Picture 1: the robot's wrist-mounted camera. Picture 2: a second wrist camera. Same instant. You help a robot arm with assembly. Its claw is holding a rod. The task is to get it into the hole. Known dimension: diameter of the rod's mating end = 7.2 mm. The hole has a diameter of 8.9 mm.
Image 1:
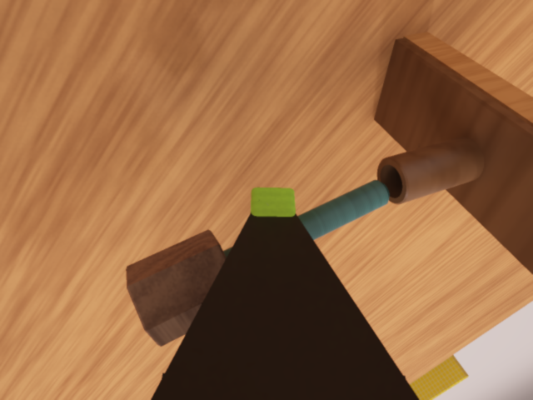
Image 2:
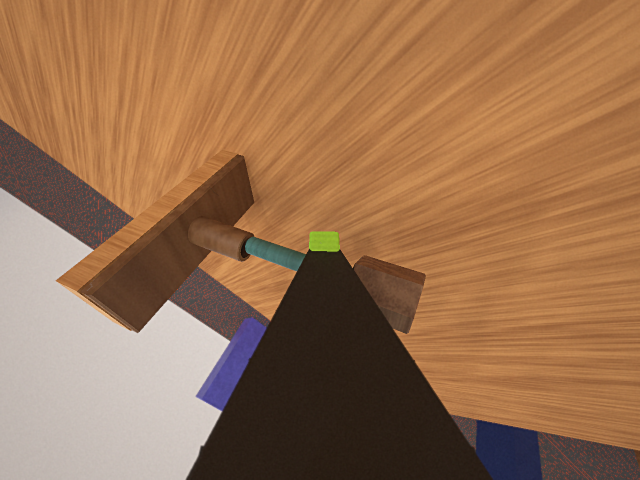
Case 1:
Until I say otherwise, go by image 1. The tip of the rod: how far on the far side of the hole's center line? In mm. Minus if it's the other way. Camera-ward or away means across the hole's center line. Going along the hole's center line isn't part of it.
2

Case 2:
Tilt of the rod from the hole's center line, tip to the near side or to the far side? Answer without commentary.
near side

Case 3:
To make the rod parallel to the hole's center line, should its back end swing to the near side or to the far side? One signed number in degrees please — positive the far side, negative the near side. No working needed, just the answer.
-3
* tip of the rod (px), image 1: (383, 190)
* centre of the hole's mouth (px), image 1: (390, 181)
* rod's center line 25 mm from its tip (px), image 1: (300, 230)
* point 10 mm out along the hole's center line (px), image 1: (357, 191)
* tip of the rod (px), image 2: (249, 244)
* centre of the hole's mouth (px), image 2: (247, 247)
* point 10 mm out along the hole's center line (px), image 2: (268, 255)
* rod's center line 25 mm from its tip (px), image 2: (303, 263)
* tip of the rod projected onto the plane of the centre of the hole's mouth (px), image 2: (245, 243)
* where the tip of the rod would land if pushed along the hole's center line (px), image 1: (388, 189)

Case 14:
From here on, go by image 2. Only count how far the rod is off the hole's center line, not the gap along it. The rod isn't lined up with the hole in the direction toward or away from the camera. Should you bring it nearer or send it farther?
Farther
